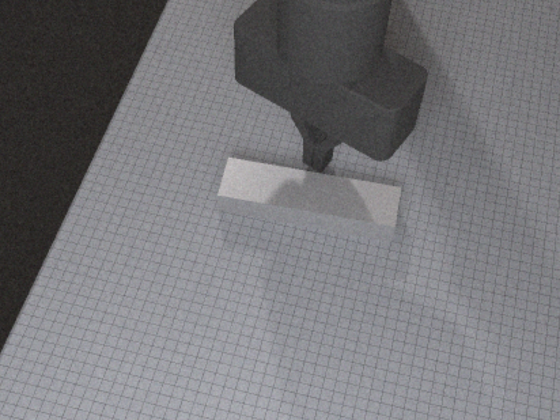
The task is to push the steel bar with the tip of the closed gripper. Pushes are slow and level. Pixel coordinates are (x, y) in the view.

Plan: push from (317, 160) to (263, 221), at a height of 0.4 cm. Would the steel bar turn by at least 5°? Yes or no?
Yes
